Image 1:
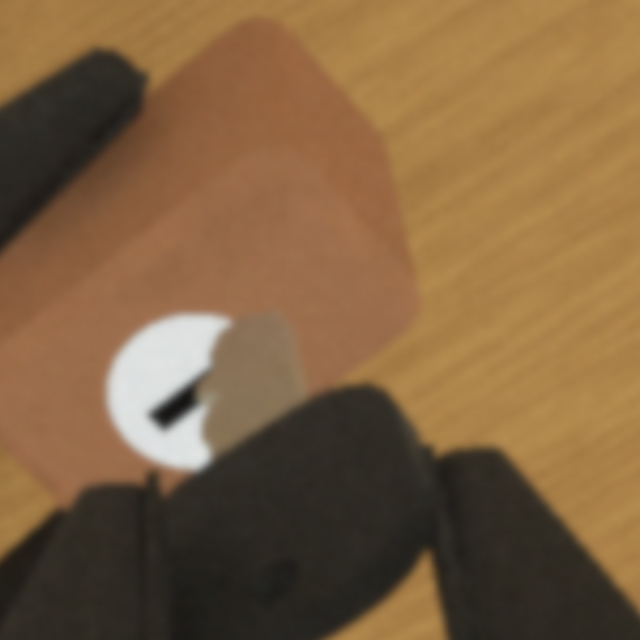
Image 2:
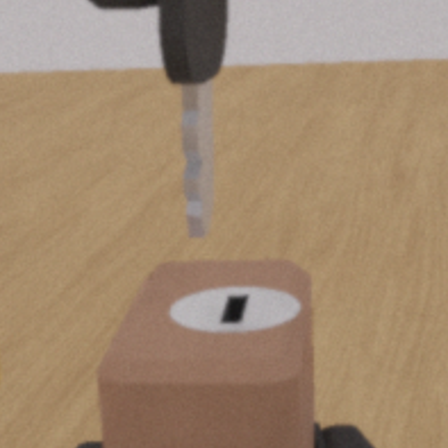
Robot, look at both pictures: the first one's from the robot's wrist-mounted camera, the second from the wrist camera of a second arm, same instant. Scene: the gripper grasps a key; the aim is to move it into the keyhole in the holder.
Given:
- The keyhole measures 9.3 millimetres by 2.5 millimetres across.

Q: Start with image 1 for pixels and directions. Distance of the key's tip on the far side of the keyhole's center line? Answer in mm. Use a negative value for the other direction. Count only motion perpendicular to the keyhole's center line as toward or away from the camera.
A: -8.9
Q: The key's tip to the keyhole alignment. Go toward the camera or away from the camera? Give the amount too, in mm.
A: 8.9 mm away
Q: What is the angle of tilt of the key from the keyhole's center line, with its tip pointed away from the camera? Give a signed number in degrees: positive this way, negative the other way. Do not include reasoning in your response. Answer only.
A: 0
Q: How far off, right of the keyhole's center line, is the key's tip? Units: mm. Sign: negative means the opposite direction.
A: +3.6
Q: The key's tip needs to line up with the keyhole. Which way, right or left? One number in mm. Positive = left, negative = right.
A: +3.6
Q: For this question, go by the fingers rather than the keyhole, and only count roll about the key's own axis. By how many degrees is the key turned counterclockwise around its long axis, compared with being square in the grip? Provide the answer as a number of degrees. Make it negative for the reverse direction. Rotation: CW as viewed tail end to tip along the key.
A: +29
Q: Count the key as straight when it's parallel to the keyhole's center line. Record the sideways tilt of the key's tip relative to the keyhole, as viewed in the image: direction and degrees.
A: Left, 3°
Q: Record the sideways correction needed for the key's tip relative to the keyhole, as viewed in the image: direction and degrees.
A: Right, 3°
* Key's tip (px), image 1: (237, 331)
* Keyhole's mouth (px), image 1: (195, 392)
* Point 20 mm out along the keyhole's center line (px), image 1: (197, 522)
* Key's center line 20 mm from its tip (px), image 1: (260, 462)
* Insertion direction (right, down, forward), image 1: [-0.02, -0.40, 0.92]
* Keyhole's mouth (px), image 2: (234, 308)
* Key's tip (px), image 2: (198, 235)
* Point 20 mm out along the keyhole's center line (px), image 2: (225, 134)
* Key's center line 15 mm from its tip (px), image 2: (197, 109)
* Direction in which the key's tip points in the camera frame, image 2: [0.02, 0.96, 0.27]
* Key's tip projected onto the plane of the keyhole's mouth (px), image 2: (201, 285)
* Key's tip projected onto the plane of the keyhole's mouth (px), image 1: (235, 295)
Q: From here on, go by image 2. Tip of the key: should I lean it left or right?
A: Right.
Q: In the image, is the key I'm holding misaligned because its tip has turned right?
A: No
